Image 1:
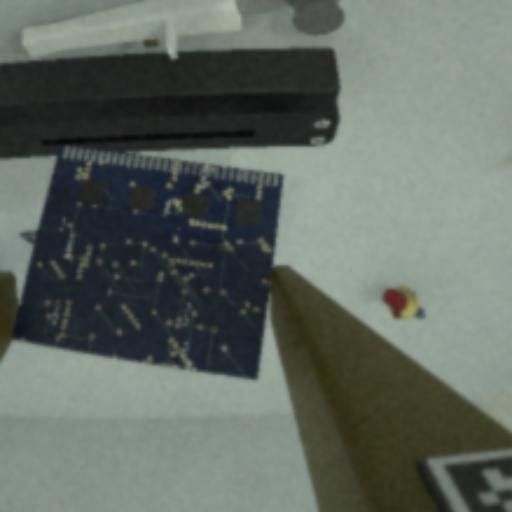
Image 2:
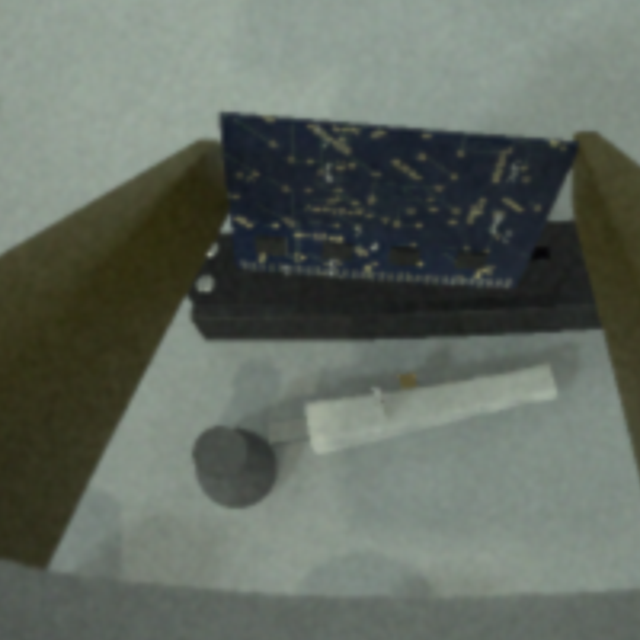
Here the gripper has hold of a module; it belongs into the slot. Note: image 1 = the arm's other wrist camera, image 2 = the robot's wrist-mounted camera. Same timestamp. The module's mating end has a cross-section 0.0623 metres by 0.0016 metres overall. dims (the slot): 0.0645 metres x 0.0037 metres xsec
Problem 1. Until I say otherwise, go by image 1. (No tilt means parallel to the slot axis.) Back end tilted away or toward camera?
away

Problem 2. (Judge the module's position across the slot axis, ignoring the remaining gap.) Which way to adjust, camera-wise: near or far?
Far.

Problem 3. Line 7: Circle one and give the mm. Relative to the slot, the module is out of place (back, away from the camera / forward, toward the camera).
Forward, toward the camera, 12 mm

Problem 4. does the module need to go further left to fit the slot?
yes

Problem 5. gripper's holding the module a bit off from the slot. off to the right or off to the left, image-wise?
to the right
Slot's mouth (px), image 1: (146, 137)
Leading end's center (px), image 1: (170, 159)
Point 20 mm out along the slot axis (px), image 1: (146, 197)
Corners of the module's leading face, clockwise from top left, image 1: (63, 145), (280, 173), (279, 176), (64, 147)
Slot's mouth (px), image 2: (415, 258)
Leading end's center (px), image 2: (377, 277)
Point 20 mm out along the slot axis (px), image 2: (409, 217)
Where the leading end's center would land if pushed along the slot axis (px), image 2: (383, 303)
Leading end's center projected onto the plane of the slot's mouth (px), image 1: (169, 115)
